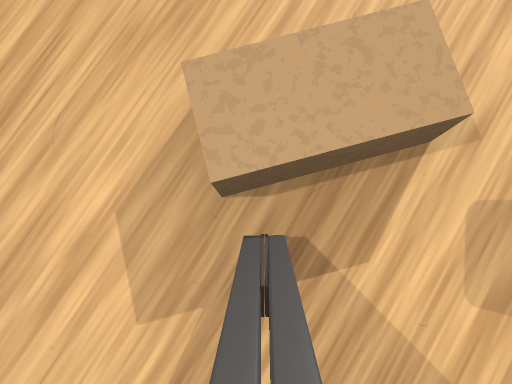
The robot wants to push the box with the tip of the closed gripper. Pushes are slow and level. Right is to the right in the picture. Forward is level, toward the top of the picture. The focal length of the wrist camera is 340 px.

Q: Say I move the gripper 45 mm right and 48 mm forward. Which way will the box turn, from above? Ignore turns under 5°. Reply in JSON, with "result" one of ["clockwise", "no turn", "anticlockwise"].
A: {"result": "anticlockwise"}
